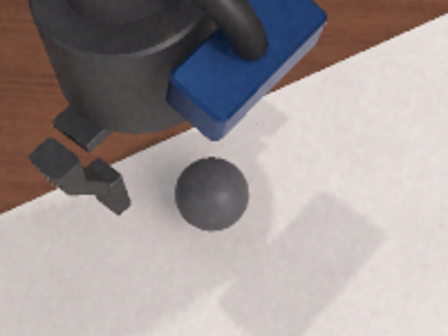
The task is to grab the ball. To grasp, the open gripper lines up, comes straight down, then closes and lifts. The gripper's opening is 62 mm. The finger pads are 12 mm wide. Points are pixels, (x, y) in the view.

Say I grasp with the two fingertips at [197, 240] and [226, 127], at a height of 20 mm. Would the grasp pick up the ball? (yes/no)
yes
